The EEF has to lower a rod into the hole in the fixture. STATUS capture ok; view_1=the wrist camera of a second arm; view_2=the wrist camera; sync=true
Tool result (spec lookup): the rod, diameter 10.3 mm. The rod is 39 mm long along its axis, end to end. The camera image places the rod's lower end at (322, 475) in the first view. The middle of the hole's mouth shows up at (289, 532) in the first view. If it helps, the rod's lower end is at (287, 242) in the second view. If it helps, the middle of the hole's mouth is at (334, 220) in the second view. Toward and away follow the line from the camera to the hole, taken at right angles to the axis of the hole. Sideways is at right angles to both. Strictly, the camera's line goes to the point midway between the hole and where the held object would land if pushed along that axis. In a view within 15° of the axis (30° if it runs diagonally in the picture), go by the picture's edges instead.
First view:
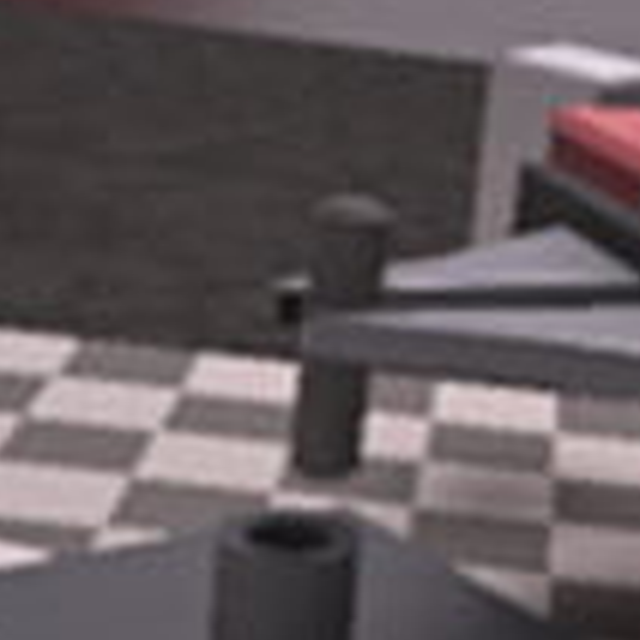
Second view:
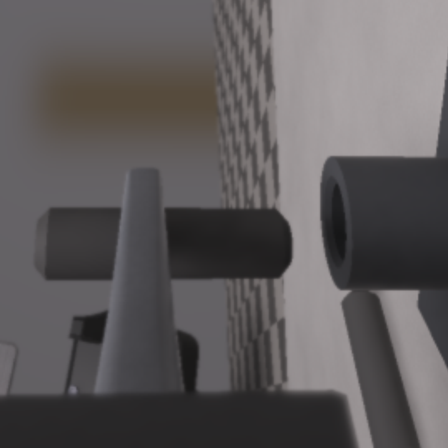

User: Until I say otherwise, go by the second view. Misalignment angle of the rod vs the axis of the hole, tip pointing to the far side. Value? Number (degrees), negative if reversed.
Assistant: +5
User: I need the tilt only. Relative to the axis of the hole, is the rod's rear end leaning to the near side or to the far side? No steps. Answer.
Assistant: near side
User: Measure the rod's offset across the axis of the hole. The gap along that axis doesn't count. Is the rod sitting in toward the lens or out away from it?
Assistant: in
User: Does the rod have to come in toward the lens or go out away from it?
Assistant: out
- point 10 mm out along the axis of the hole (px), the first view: (295, 466)
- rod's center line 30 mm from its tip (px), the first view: (347, 266)
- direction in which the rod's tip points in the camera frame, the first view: [-0.15, 0.96, 0.25]
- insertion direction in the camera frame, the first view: [-0.13, 0.93, 0.33]
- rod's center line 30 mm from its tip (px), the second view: (96, 243)
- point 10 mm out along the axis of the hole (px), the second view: (273, 220)
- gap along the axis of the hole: 8.5 mm
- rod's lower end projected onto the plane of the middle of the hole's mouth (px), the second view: (340, 242)
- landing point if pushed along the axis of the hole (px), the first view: (317, 530)
